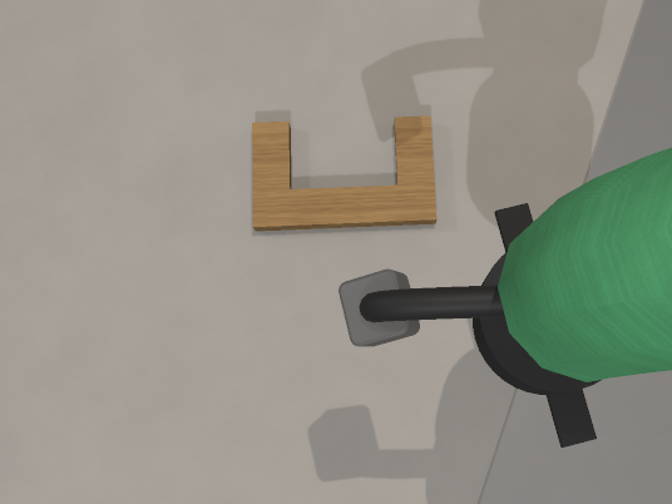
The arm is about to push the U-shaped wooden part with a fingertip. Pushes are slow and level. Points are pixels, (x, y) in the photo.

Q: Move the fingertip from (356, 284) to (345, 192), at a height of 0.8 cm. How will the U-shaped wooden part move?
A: It slides along with almost no turn.

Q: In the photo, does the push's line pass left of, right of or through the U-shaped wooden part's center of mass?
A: Through it

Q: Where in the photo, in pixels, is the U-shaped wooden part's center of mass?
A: (344, 184)
